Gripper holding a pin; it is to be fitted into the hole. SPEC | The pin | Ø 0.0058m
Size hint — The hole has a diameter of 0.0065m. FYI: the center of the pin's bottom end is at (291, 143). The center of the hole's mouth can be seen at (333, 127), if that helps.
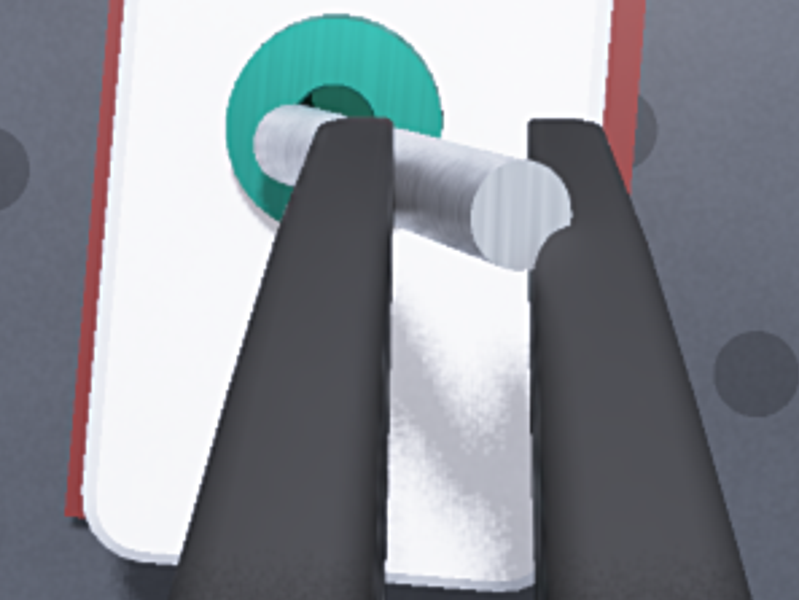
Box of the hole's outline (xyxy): [292, 86, 374, 168]
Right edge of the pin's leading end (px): (328, 142)
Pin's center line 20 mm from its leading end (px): (377, 170)
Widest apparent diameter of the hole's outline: 81 px
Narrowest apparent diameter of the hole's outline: 81 px

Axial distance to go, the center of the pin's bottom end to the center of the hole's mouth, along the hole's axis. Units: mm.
Can't tell exactly from nearly end-on: about 1 to 17 mm. A side view would help.
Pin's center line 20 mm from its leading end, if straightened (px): (263, 197)
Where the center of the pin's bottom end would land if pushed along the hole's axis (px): (299, 127)

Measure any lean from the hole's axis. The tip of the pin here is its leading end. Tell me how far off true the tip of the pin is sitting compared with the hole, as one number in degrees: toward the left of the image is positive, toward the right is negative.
21°

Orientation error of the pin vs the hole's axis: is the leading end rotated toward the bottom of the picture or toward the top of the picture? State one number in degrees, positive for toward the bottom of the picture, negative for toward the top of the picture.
4
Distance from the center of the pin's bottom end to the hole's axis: 2.7 mm
